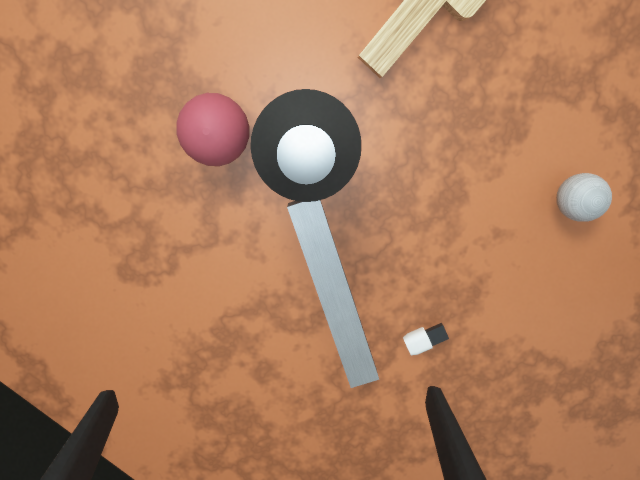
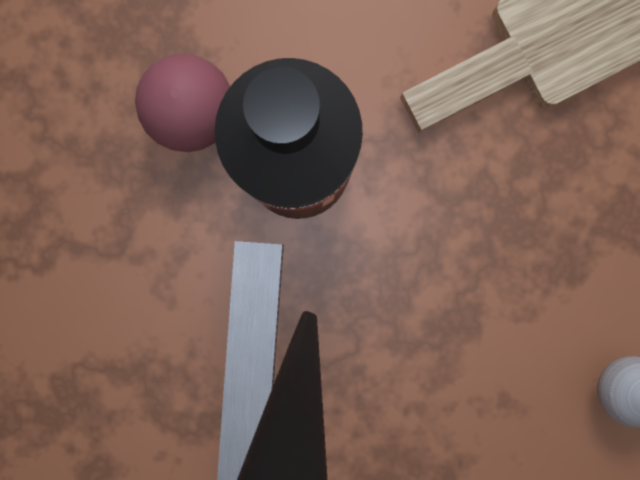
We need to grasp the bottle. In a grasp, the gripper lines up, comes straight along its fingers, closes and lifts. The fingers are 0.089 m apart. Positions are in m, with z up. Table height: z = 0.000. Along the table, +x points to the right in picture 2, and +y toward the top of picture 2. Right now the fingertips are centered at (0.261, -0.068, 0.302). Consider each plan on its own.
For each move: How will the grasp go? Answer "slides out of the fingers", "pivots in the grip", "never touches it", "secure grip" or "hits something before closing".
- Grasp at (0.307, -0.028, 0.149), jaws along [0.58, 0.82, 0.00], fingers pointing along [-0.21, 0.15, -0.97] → slides out of the fingers
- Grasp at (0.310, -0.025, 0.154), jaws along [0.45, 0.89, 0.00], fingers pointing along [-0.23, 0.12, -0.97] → slides out of the fingers
